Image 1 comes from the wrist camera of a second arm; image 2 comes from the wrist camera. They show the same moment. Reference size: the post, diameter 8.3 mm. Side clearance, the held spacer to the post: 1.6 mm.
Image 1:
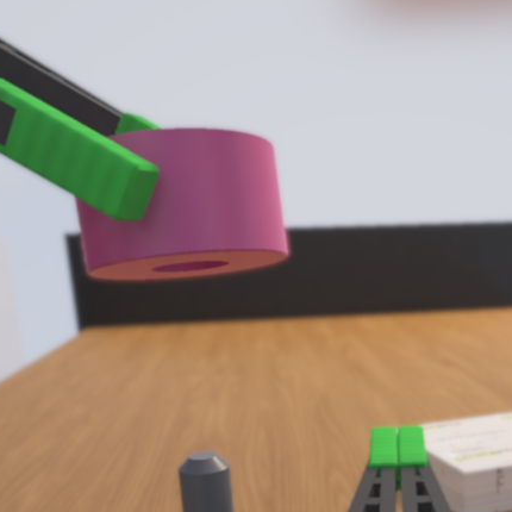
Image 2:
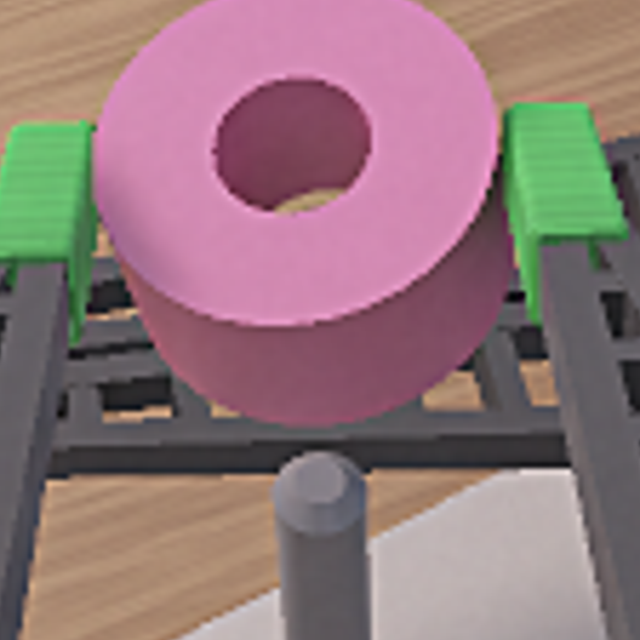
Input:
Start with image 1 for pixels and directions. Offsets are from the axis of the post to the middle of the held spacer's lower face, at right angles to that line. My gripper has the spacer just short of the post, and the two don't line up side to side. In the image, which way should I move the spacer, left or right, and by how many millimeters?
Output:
Left, 0.9 mm
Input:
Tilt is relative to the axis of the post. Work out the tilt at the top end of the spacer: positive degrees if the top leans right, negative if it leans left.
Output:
-3°
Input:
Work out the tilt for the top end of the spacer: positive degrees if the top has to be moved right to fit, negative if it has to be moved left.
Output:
+3°
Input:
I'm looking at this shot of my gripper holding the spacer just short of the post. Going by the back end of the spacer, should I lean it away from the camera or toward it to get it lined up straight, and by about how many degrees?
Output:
Toward the camera, 9°
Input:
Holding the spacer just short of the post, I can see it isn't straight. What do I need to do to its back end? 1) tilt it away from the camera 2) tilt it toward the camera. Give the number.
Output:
2
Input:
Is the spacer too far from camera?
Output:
No
